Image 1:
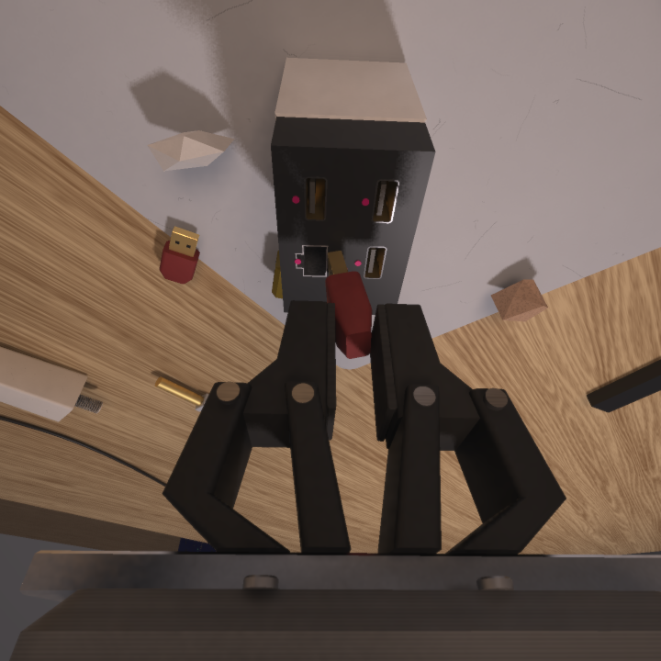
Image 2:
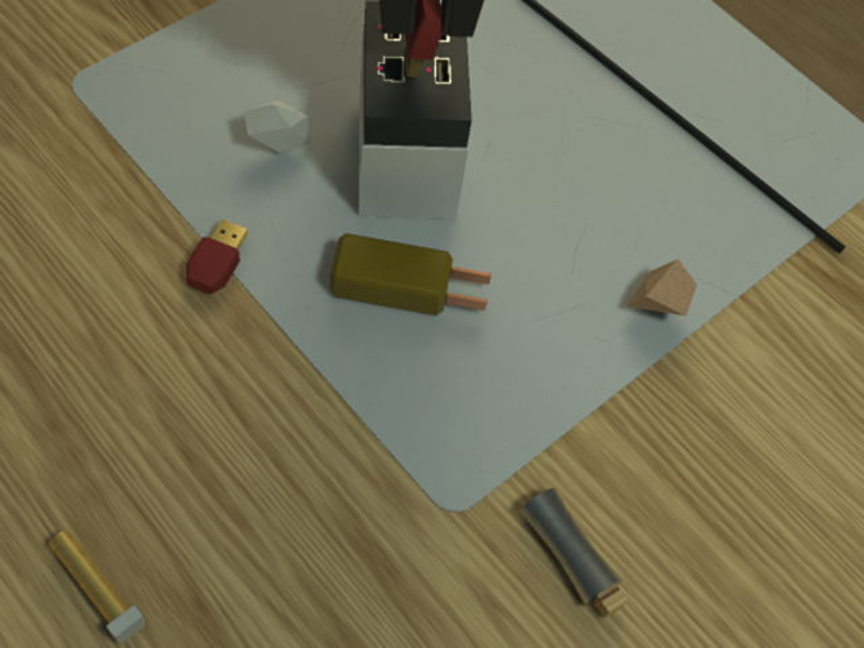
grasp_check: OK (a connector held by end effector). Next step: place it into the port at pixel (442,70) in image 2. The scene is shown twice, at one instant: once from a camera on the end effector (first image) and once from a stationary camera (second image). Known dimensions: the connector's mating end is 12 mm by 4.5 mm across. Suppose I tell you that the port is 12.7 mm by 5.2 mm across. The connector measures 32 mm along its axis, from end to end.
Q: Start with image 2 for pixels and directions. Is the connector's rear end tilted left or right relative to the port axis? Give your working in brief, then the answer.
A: Tip at (410, 65)
30 mm back along its center line: (430, 10)
If it were straight, that would be at (415, 8)
The difference has a component of 15.0 px right
At about 2.71 px/mm, that's 15.0 / 2.71 = 5.5 mm
Its rear end leans asin(5.5 / 30) = 11° that way, so its tip points left
Answer: Right

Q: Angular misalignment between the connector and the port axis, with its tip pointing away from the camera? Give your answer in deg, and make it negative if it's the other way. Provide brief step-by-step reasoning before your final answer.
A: If it were straight, the connector would be seen about 43° from end-on
It's seen about 45° from end-on
Its rear end leans 45 - 43 = 2° away from the camera, so its tip points towards the camera
Answer: -2

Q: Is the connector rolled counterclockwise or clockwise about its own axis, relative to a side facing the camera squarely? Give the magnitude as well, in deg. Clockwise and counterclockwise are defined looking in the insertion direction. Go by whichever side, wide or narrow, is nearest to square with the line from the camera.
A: 21° counterclockwise

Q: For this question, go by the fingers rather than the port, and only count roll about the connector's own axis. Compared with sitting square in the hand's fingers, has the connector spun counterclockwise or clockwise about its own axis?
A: Counterclockwise
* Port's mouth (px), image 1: (374, 263)
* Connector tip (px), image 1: (335, 265)
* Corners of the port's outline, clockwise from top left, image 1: (368, 247), (385, 247), (380, 278), (364, 277)
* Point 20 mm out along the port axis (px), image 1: (379, 309)
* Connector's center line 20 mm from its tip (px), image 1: (348, 312)
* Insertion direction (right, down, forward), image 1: [0.00, -0.77, 0.63]
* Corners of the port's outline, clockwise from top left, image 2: (435, 58), (448, 58), (449, 83), (436, 82)
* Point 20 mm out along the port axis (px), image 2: (447, 34)
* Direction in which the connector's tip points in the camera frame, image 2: [-0.26, 0.50, 0.82]
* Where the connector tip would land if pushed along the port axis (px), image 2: (409, 69)
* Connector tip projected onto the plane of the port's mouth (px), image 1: (334, 261)
